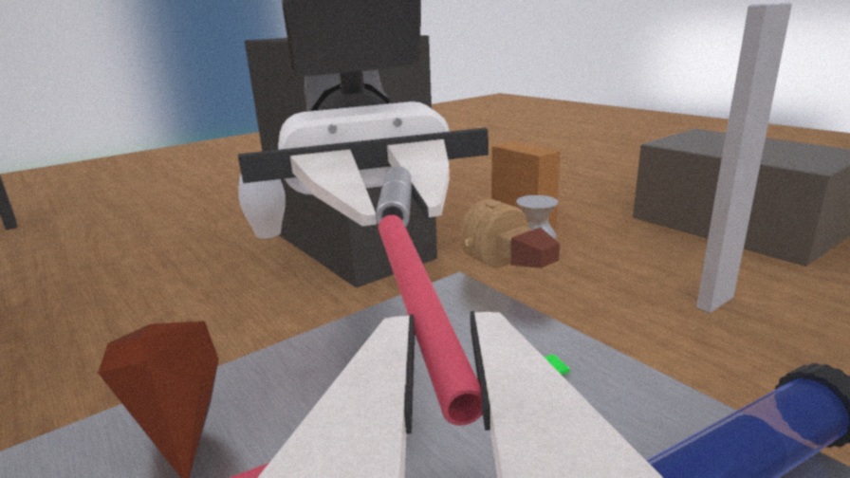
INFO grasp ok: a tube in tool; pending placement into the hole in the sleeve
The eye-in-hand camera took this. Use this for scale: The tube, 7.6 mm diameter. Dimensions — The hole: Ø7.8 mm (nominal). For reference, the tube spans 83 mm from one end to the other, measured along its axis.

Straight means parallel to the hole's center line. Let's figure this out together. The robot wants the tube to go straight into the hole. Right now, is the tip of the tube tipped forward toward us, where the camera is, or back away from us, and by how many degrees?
Back away from us, 2 degrees.
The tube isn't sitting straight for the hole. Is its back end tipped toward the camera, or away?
Toward
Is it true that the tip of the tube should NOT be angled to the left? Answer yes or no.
yes
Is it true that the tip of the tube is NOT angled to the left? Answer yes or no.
no
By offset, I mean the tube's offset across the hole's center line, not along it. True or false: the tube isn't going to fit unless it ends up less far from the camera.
False
